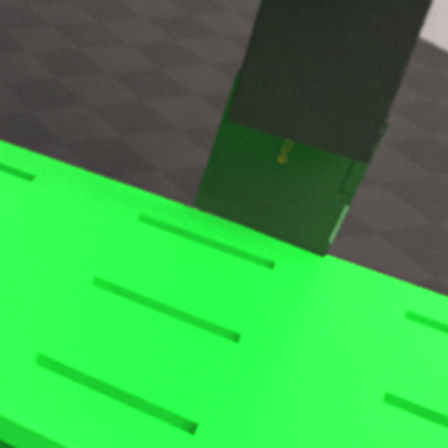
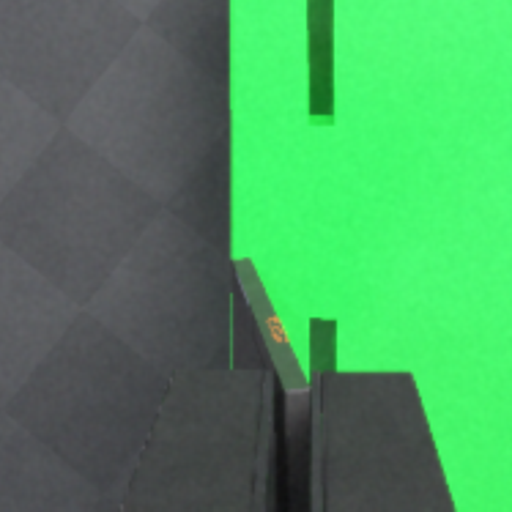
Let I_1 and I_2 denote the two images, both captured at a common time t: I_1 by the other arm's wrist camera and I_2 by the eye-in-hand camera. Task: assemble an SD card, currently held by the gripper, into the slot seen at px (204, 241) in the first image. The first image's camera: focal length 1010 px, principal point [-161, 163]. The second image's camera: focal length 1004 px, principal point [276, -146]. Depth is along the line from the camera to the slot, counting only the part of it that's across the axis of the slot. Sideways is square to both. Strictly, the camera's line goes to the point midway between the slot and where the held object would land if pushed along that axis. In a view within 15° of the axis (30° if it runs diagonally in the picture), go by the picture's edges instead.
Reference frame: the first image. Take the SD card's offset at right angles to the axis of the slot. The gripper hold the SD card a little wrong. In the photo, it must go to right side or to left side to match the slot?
Left side

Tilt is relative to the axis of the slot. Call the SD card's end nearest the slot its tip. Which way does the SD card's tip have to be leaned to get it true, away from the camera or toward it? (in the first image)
Toward

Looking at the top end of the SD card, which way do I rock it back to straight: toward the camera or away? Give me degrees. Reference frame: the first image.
Away from the camera, 12°

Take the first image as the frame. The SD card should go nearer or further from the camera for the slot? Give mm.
Nearer, 8.0 mm.
